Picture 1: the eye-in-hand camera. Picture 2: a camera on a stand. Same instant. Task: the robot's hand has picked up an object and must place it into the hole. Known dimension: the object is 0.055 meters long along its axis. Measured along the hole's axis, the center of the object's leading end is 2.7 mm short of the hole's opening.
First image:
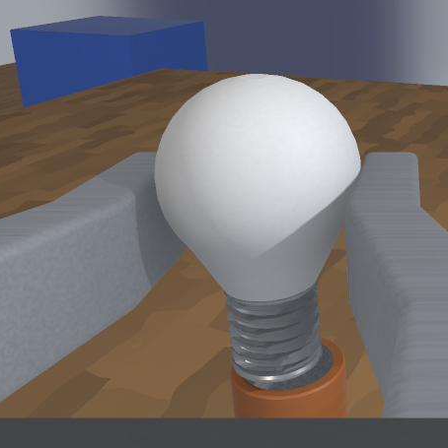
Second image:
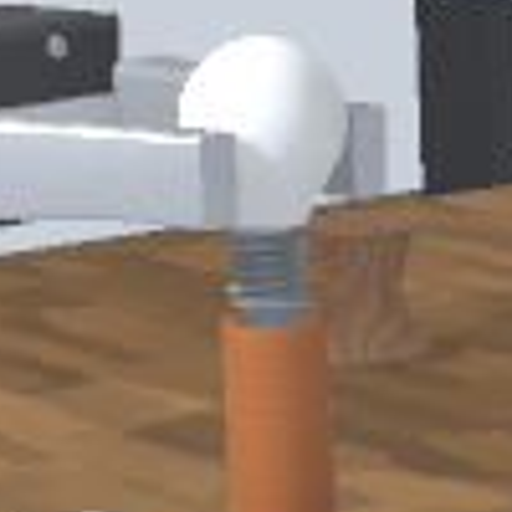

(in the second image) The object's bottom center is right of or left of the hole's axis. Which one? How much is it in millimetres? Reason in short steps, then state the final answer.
Bottom at (269, 301), hole at (274, 317)
Gap along the axis ≈ 2.7 mm
Pushed straight in, it lands at (269, 314)
Its miss has a component of 4.7 px left
Scale that way ≈ 4.84 px/mm
Offset = 4.7 / 4.84 = 1.0 mm
Final answer: Left, 1.0 mm

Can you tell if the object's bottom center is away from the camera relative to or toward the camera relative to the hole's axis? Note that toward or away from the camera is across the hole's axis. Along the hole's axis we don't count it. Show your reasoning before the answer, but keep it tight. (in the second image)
The second image: bottom at (269, 301), hole at (274, 317)
The first image: bottom at (278, 358), hole at (288, 363)
Let g be the gap along the axis, d the offset away from the second image's camera, and s the offset to the right in the second image
s ≈ -1.0 mm
In the second image it looks 3.2 mm out along the axis: 0.98 g + 0.21 d = 3.2
In the first image it looks -1.9 mm across the axis (right is positive): -0.87 d - 0.5 s = -1.9
Solving: g = 2.7 mm, d = 2.8 mm
Final answer: Away

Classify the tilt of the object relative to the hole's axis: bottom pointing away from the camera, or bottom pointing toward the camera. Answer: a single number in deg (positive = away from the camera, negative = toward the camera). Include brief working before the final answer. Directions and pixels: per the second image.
If it were straight, the object would be seen about 78° from end-on
It's seen about 79° from end-on
Its tail end leans 79 - 78 = 1° away from the camera, so its bottom points toward the camera
Final answer: -1
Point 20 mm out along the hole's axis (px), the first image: (282, 271)
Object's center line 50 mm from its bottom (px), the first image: (255, 104)
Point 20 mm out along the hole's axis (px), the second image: (270, 222)
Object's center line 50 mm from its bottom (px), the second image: (260, 61)
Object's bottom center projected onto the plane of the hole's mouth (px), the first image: (278, 370)

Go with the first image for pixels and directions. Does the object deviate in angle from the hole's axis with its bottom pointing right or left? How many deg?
Right, 1 degree

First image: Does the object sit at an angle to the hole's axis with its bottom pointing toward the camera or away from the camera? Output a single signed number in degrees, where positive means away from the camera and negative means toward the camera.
0
